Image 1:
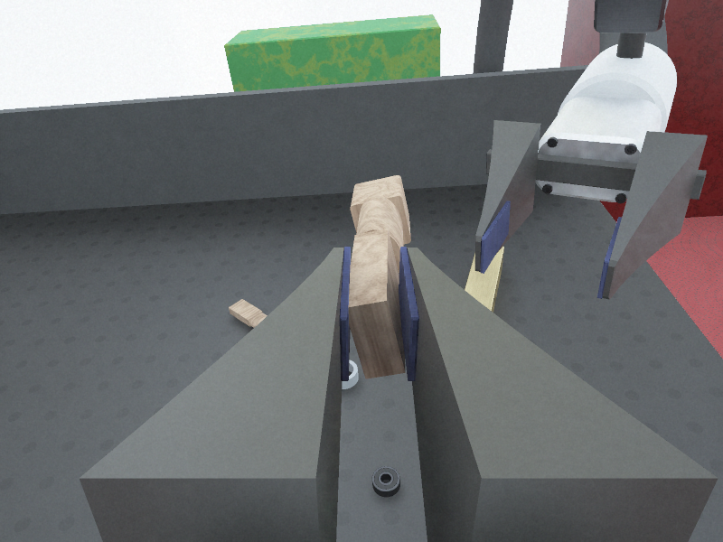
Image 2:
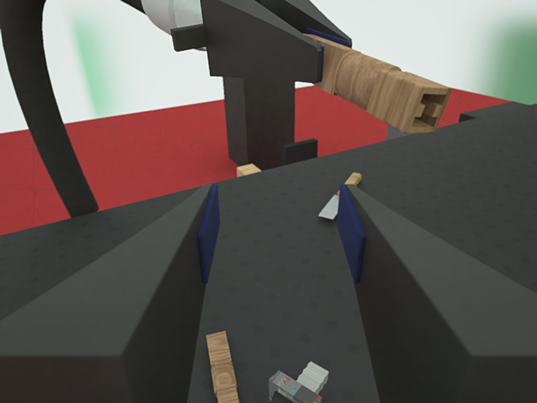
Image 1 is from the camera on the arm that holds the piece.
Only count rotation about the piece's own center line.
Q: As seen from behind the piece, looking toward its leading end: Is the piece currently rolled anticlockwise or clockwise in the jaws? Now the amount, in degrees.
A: Anticlockwise, 14 deg
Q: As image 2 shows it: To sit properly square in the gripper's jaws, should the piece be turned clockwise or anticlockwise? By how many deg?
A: Anticlockwise, 14 deg
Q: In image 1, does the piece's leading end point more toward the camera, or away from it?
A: Away
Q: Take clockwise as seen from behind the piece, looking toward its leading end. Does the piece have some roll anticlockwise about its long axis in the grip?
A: Yes
